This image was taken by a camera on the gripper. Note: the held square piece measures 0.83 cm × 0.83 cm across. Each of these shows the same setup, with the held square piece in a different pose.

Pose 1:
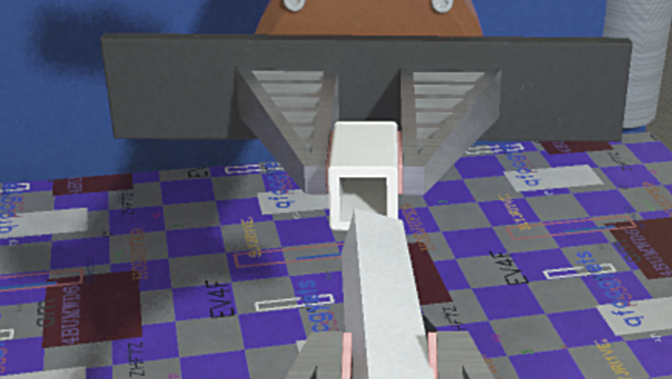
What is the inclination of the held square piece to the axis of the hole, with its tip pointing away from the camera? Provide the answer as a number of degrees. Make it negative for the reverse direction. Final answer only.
4
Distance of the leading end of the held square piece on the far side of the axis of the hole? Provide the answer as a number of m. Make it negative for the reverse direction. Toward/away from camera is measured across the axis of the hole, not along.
0.0004
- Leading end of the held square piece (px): [371, 236]

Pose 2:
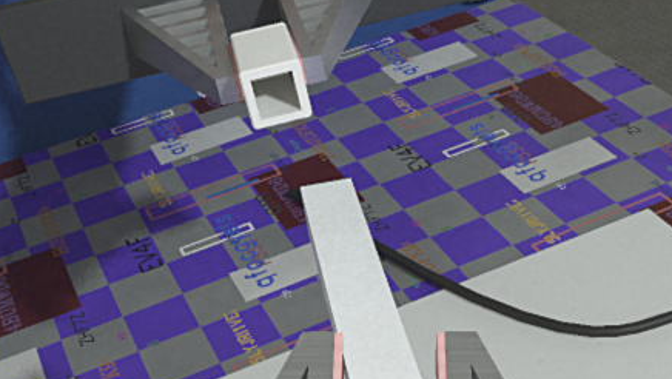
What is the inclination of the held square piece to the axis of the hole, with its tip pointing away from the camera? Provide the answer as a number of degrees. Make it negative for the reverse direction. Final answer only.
0
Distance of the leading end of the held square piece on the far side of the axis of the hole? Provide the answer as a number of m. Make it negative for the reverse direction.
0.0022
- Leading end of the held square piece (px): [329, 205]

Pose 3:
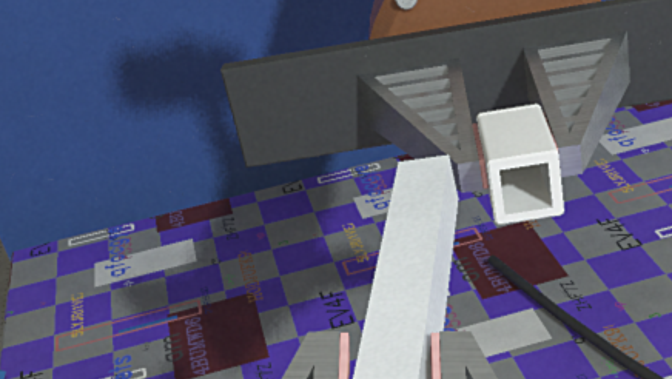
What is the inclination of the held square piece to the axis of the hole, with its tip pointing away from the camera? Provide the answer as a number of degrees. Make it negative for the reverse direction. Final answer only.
-7
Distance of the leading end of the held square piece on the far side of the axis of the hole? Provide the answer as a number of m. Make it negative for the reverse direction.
-0.0090
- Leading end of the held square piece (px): [428, 180]

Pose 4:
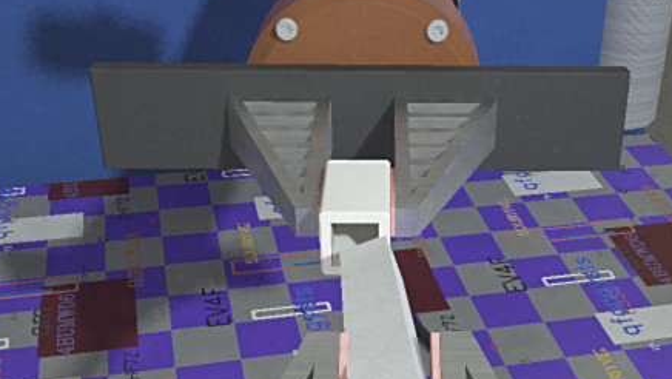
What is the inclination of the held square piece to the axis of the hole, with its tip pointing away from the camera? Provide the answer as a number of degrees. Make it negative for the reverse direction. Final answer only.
11
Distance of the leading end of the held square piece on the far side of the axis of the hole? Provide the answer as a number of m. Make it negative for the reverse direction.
-0.0005
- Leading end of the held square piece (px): [371, 265]

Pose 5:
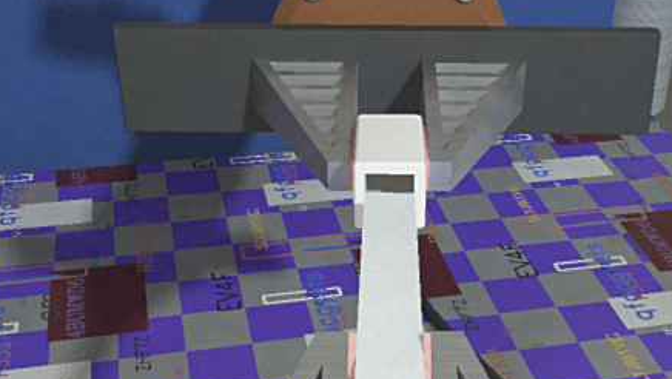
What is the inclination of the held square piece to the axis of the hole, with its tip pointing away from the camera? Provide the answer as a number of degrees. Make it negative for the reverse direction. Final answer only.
0
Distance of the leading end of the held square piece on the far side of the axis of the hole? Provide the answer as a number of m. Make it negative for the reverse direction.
0.0000
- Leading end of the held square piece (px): [389, 216]

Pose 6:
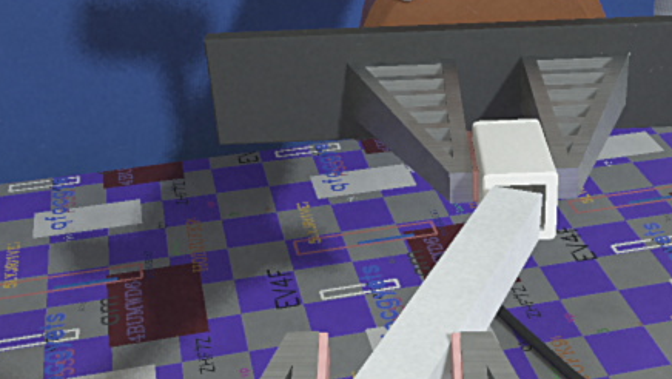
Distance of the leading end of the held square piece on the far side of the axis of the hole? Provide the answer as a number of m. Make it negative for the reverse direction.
-0.0010
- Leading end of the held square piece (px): [515, 212]

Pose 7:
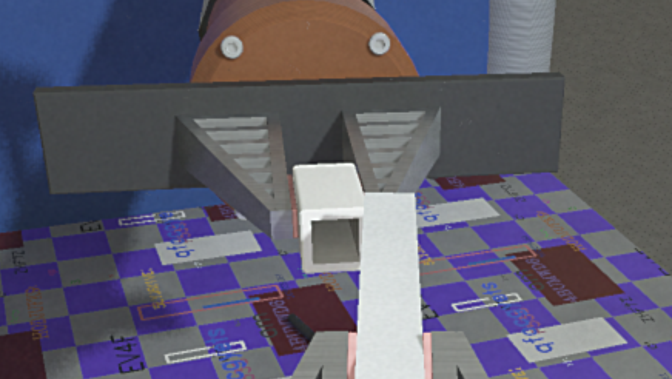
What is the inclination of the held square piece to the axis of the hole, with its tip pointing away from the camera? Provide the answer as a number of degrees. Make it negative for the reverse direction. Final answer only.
-1
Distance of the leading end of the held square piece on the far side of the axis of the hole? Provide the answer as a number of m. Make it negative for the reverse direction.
-0.0072
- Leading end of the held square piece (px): [389, 216]

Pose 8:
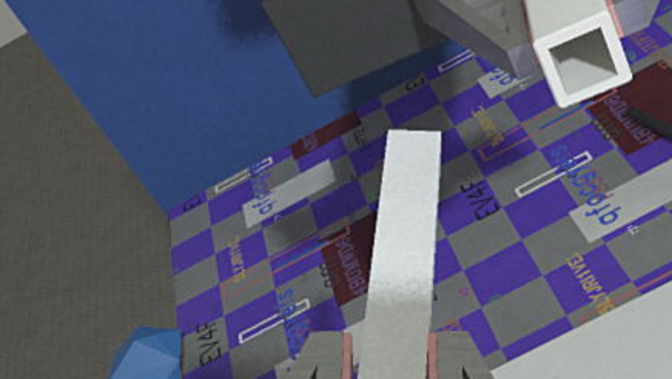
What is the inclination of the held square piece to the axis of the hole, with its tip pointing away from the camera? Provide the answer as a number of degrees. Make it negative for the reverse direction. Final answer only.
-7
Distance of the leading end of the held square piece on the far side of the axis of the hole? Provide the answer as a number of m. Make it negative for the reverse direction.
0.0099
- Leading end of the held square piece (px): [414, 152]
